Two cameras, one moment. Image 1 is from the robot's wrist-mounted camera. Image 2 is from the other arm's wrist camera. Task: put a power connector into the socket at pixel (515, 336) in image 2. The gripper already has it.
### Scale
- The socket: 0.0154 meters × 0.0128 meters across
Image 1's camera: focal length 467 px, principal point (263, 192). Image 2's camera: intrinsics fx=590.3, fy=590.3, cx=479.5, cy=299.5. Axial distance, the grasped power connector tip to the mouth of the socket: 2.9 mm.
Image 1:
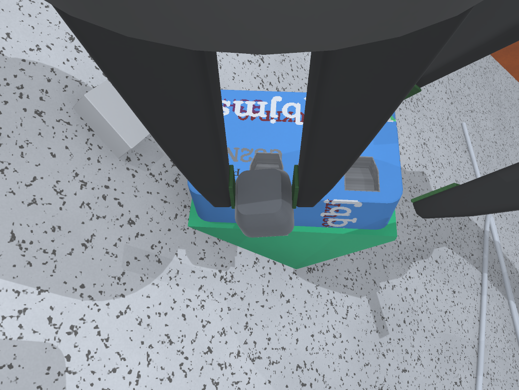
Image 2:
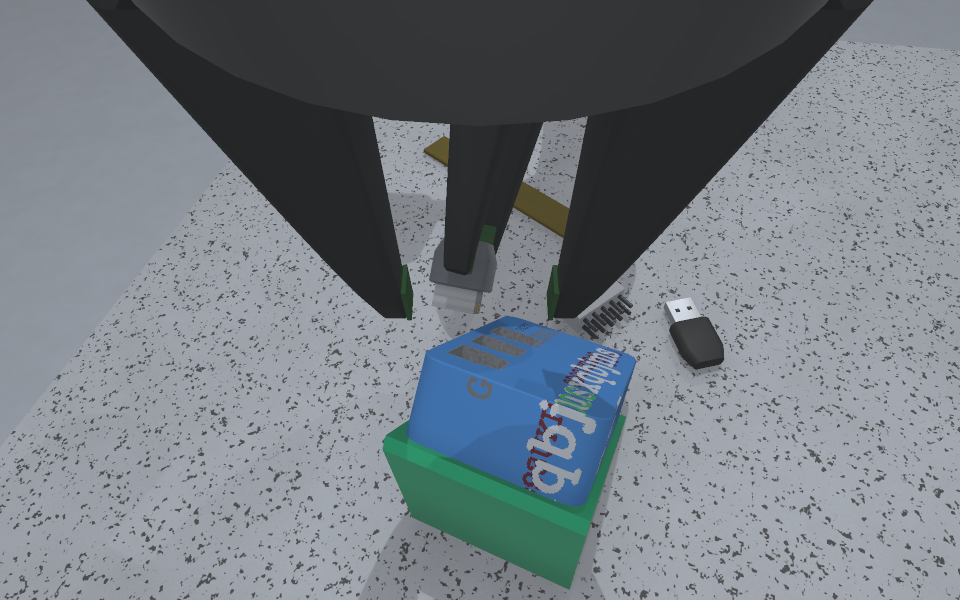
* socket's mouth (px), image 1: (266, 169)
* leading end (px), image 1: (271, 217)
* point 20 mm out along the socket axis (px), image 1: (265, 140)
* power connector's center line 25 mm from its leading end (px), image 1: (259, 191)
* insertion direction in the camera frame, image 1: [0.02, 0.49, 0.87]
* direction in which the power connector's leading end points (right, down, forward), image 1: [0.17, 0.39, 0.91]
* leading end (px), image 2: (456, 309)
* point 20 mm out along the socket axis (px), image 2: (530, 281)
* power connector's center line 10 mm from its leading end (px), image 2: (461, 282)
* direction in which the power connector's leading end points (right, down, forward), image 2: [-0.19, 0.98, 0.03]
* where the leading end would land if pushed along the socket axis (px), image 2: (454, 317)
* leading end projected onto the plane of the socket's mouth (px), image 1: (271, 220)
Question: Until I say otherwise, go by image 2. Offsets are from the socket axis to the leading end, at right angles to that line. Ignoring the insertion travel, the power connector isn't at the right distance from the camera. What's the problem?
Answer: It's too far from the camera.
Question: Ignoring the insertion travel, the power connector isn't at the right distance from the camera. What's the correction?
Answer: Bring it closer to the camera.
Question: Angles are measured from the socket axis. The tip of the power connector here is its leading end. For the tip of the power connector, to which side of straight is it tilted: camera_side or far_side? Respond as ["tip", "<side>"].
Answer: ["tip", "camera_side"]
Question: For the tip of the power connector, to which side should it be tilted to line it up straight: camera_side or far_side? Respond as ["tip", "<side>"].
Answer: ["tip", "far_side"]
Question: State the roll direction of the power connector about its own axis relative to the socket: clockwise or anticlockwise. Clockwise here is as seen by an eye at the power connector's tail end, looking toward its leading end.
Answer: anticlockwise
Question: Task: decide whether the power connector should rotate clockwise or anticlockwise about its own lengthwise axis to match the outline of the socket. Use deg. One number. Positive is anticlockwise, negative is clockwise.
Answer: -3.6
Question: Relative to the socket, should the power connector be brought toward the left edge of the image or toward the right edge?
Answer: It should be brought toward the right edge.
